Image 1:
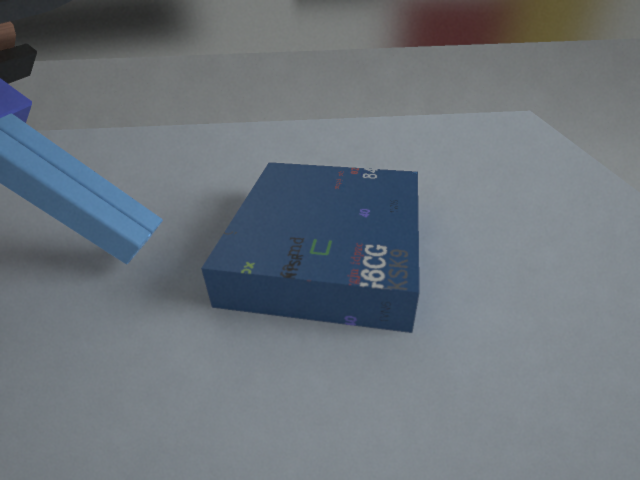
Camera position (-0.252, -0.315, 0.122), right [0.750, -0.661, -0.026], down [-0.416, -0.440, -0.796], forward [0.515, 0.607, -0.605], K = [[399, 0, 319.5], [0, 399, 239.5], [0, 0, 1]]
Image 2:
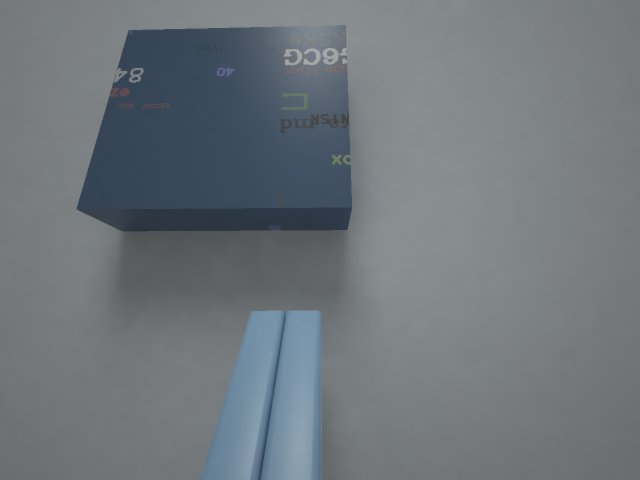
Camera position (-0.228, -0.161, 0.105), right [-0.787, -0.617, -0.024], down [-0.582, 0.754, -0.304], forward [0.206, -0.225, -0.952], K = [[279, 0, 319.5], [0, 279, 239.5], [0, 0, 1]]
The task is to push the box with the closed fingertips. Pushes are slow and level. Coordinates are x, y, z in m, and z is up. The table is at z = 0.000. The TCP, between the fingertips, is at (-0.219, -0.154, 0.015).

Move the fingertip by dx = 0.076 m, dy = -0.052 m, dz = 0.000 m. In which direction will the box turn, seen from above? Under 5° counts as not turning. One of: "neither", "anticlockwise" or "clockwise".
neither

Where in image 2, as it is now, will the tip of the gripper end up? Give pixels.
(226, 102)

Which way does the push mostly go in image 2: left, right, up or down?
up

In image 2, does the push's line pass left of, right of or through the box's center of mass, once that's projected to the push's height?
Through it
